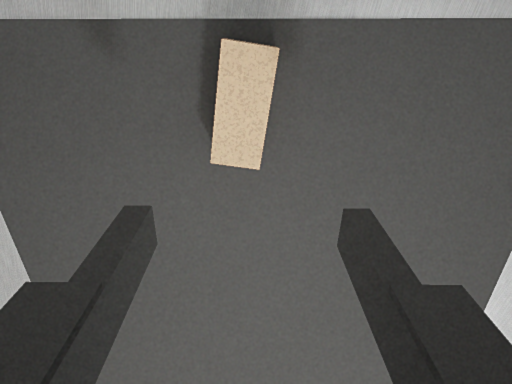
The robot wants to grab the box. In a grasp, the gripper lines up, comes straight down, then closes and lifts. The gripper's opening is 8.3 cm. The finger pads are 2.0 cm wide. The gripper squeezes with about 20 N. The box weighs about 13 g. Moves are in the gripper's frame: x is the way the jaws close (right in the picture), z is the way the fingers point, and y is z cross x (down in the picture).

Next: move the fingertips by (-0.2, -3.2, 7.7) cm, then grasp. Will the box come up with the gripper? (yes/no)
yes

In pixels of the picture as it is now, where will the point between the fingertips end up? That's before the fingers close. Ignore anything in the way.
(246, 114)

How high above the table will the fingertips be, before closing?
0.4 cm

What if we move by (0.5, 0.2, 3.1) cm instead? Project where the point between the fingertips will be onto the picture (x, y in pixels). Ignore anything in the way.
(258, 197)

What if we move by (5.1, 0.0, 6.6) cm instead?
(328, 169)

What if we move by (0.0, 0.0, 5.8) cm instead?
(248, 173)

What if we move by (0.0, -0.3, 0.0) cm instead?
(248, 220)

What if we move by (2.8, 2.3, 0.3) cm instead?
(303, 261)

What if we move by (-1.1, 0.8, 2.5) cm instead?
(227, 211)

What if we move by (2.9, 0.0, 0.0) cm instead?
(310, 225)

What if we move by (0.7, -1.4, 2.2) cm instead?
(262, 177)
